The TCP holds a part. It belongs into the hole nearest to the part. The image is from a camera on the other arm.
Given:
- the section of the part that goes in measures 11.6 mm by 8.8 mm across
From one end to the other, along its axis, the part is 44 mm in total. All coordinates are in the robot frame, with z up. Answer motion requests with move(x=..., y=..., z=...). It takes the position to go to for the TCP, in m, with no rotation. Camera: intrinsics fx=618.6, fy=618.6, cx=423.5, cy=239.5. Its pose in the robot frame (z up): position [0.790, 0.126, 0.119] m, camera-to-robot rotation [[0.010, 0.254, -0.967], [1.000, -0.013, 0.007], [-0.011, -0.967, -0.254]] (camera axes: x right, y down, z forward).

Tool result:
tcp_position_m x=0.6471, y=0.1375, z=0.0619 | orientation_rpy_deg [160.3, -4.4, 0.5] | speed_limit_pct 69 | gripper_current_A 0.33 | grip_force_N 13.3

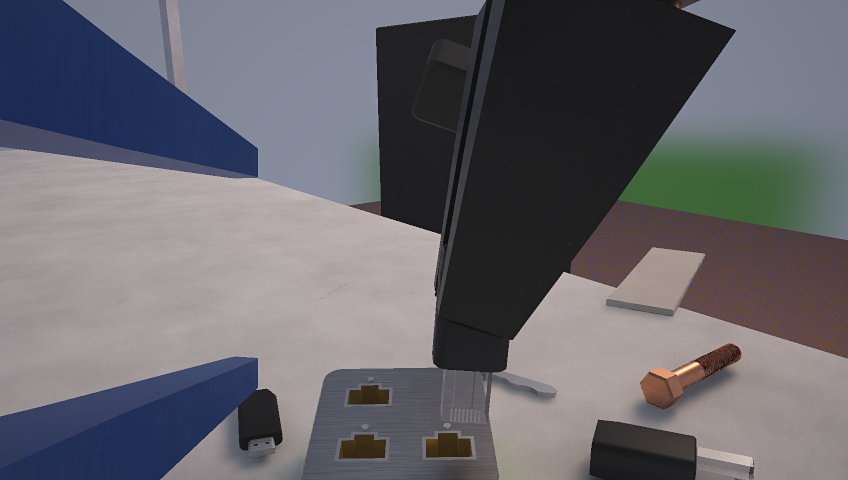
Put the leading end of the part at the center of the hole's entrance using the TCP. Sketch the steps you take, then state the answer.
Now at x=0.6471, y=0.1375, z=0.0619
Move by x=-0.0015, y=-0.0037, z=-0.0096
x: 0.6471 - 0.0015 = 0.6456
y: 0.1375 - 0.0037 = 0.1338
z: 0.0619 - 0.0096 = 0.0523
Final answer: move(x=0.6456, y=0.1338, z=0.0523)
